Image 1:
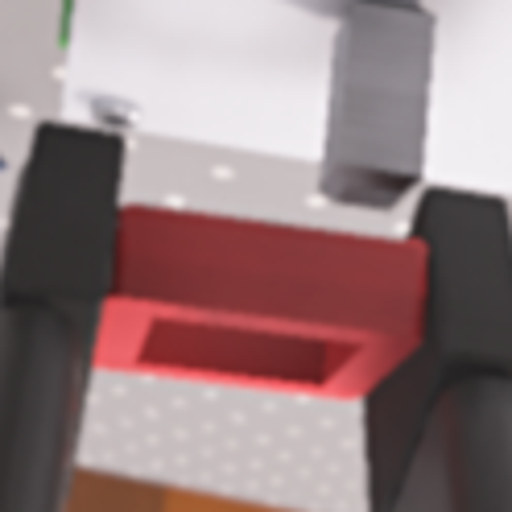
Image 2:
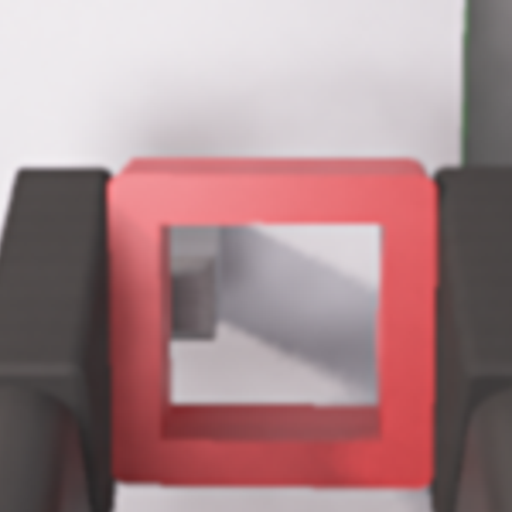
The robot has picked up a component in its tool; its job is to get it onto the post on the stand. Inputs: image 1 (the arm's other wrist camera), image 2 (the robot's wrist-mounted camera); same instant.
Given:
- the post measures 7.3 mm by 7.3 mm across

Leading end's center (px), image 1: (252, 264)
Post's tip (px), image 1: (368, 198)
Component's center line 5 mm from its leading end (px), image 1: (246, 324)
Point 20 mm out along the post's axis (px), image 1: (347, 443)
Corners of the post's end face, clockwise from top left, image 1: (346, 184), (405, 193), (390, 213), (333, 203)
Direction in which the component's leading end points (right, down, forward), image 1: [0.09, -0.92, 0.38]
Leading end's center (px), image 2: (274, 303)
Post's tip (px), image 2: (170, 303)
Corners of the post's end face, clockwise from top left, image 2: (140, 274), (199, 274), (199, 331), (141, 331)
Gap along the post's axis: 6 mm
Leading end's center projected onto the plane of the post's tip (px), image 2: (274, 279)
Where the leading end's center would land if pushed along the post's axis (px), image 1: (261, 190)
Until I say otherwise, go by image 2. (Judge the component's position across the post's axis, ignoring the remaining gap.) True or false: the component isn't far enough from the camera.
True
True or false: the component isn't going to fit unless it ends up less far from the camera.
False
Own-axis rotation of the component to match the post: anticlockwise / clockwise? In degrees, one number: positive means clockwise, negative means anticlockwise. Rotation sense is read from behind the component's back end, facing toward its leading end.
0
